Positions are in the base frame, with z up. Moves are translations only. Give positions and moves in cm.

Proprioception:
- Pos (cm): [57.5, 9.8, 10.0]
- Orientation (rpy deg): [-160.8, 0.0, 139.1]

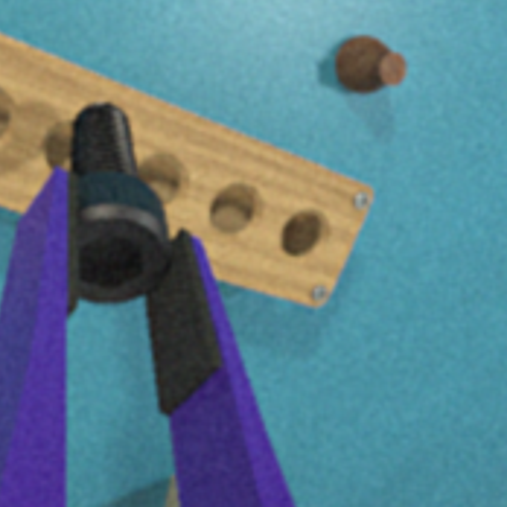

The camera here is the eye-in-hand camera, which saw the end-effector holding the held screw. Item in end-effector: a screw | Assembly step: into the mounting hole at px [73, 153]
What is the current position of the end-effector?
[57.5, 9.8, 10.0]

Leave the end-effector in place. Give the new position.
[57.5, 9.8, 10.0]
